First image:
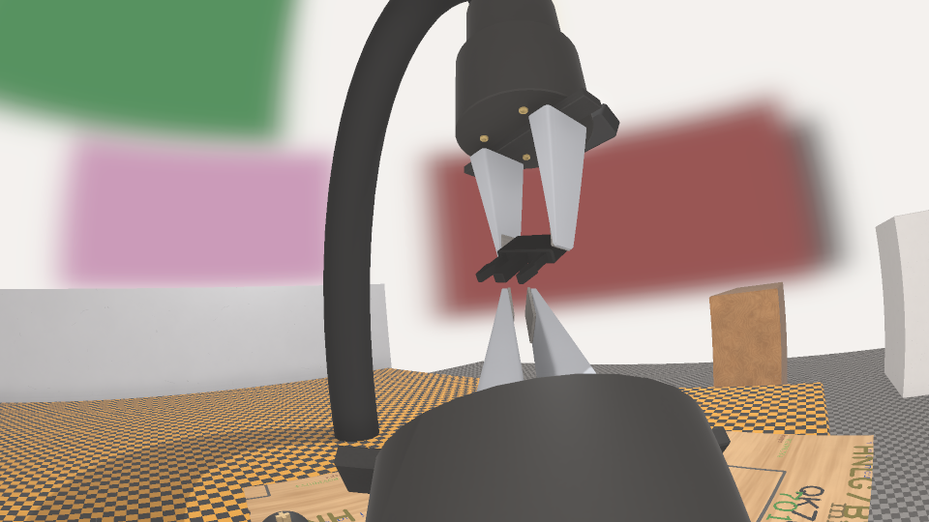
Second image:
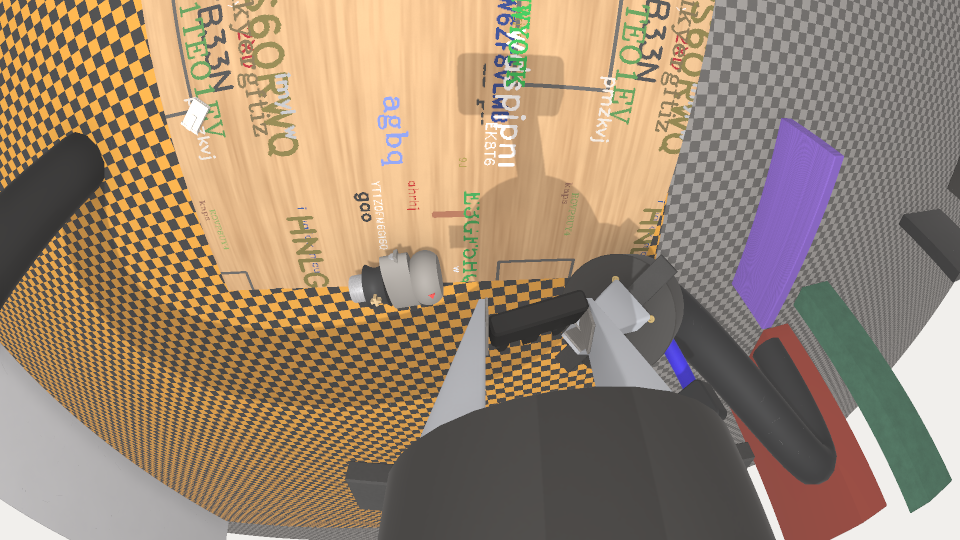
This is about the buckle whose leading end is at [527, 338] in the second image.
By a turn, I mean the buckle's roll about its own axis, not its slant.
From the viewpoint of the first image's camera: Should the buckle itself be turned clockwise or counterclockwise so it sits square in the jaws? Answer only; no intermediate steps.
counterclockwise
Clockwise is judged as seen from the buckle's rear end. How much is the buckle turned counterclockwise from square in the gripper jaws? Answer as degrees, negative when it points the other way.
16
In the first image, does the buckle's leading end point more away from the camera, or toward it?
toward
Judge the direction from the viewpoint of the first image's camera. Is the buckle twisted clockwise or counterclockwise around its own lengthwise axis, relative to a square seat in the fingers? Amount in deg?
clockwise, 16°
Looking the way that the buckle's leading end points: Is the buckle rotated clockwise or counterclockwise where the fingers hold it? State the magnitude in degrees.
counterclockwise, 16°
